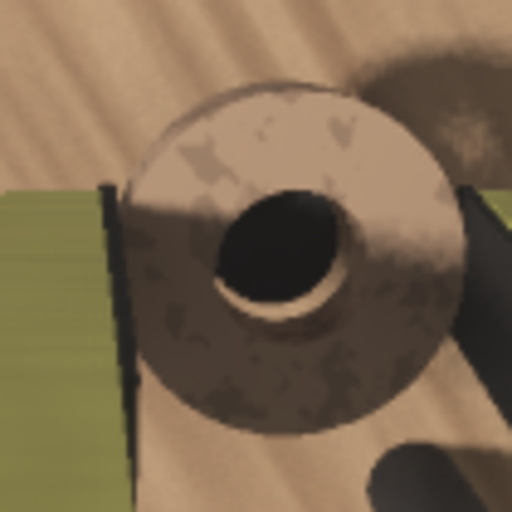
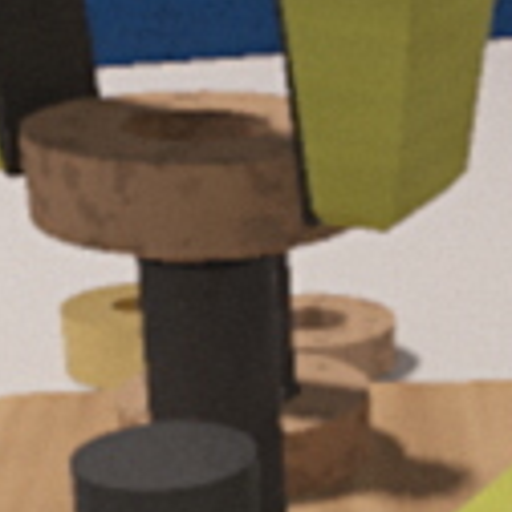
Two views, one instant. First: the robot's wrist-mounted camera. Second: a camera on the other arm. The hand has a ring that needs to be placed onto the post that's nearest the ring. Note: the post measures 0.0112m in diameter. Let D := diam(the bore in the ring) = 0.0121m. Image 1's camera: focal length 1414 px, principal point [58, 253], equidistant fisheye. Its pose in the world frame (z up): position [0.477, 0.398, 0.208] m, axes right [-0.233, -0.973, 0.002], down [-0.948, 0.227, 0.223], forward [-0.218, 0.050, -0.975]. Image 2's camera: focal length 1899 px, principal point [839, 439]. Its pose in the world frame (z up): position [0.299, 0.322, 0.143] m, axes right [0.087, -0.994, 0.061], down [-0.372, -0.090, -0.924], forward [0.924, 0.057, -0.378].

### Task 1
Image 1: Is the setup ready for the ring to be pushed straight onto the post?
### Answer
Yes. It's lined up and straight, so push it straight on.
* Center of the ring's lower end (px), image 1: [279, 246]
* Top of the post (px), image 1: [273, 240]
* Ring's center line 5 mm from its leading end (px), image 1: [289, 260]
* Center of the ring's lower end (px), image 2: [203, 213]
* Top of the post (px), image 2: [204, 250]
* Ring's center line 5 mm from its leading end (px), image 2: [199, 155]
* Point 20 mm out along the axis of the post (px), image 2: [188, 12]
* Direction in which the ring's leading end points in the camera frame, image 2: [-0.06, 0.92, 0.38]
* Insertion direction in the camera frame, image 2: [-0.06, 0.92, 0.38]
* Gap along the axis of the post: 3.2 mm
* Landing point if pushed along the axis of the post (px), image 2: [206, 249]
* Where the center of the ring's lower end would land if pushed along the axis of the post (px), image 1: [273, 238]
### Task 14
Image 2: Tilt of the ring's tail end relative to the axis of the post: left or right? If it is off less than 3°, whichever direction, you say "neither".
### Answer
neither
